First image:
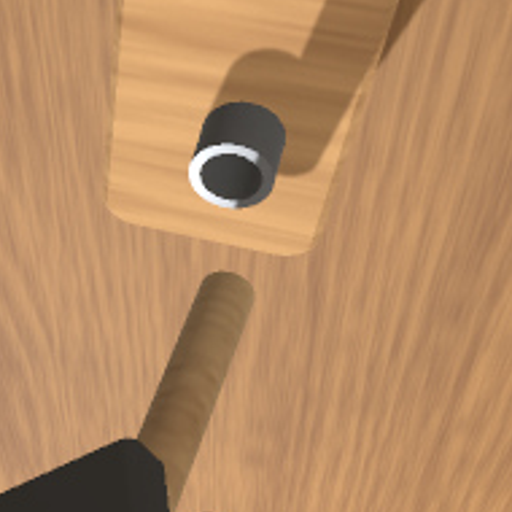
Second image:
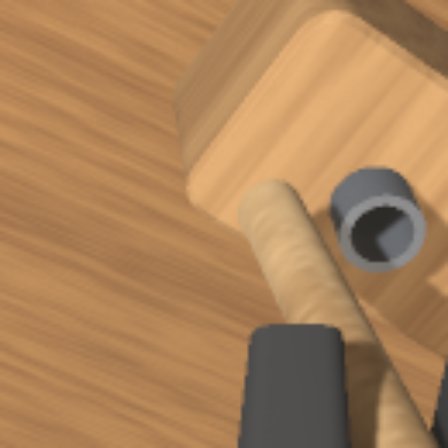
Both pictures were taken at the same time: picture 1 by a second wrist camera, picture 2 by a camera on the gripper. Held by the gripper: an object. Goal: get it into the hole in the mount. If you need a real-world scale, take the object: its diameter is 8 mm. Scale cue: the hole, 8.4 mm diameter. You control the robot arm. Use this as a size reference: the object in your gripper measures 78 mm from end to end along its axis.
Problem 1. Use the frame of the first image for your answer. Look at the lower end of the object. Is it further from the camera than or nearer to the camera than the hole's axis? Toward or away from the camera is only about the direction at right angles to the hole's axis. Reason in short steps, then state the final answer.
The first image: tip at [227, 292], hole at [231, 177]
The second image: tip at [269, 208], hole at [382, 234]
Let g be the gap along the axis, d the offset away from the first image's camera, and s the offset to the right in the first image
s ≈ 3.9 mm
In the first image it looks 15.5 mm out along the axis: 0.71 g + 0.71 d - 0.01 s = 15.5
In the second image it looks -7.9 mm out along the axis: 0.52 g - 0.74 d + 0.43 s = -7.9
Solving: g = 5.3 mm, d = 16.6 mm
So: further
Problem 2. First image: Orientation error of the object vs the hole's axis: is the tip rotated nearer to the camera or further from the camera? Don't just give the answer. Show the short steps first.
If it were straight, the object would be seen about 50° from end-on
It's seen about 45° from end-on
Its rear end leans 50 - 45 = 5° nearer to the camera, so its tip points further from the camera
So: further
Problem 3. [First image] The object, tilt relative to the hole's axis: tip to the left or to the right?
right
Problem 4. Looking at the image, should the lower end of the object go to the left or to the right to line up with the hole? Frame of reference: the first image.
left
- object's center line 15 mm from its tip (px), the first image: [198, 366]
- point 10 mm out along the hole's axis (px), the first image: [214, 232]
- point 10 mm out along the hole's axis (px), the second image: [397, 273]
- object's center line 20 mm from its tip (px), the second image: [311, 291]
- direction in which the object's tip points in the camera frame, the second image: [-0.20, -0.54, 0.82]
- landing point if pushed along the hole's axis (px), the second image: [264, 189]
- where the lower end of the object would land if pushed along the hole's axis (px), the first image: [234, 265]
